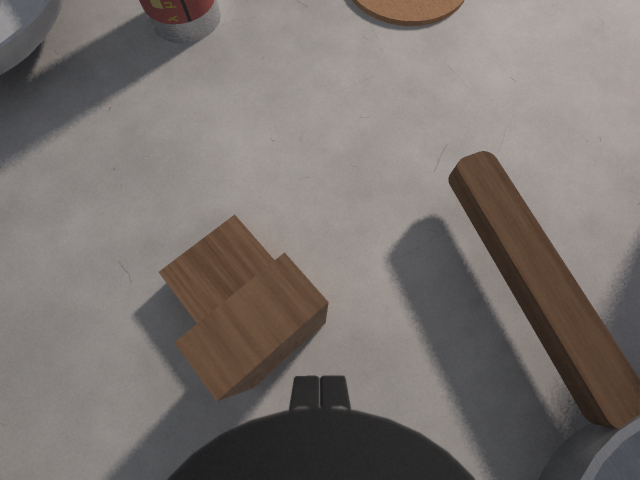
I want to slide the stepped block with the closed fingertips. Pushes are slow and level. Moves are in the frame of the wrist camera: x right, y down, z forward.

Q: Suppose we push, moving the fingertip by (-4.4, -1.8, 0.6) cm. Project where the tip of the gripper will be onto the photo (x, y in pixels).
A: (197, 347)

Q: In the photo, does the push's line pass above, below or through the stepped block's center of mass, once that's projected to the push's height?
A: Below it

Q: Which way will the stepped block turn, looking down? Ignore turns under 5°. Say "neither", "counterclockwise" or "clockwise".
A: clockwise

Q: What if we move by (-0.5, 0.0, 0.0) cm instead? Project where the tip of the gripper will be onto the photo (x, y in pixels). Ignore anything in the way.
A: (304, 403)

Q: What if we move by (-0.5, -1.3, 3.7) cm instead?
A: (307, 336)

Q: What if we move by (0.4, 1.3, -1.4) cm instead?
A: (332, 464)
